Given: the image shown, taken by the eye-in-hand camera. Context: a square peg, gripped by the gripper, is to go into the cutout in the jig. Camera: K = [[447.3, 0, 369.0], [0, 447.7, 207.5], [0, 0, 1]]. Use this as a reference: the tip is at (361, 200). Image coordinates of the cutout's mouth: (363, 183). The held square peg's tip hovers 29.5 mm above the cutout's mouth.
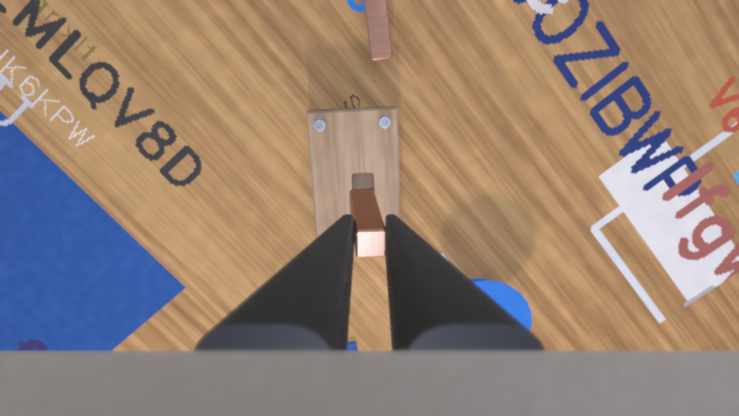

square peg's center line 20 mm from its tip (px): (366, 221)
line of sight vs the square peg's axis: 20.5°
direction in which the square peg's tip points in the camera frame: [-0.09, -0.36, 0.93]
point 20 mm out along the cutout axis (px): (362, 195)
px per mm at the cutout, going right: 2.4
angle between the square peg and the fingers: 6.1°
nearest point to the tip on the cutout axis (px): (361, 202)
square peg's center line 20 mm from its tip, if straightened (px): (360, 216)
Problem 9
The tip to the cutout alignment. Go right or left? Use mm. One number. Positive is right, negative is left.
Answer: 0.0
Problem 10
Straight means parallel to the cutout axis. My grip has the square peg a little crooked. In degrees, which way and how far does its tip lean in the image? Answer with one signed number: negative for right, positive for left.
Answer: 5.2°
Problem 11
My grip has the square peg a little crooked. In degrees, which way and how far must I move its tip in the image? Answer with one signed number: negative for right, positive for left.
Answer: -5.2°
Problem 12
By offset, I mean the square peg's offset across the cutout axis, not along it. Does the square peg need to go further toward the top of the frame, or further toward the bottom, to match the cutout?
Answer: Further toward the bottom
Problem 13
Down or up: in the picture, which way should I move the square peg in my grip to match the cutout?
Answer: down
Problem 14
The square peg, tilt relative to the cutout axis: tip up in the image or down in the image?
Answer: up
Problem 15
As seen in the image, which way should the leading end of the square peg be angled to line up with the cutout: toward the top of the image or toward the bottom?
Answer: bottom
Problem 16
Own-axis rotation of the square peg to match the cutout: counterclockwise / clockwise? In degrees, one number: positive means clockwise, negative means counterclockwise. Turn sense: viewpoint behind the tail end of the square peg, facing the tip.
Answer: -2.6
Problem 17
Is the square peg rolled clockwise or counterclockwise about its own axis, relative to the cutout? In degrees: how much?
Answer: 2.6° clockwise
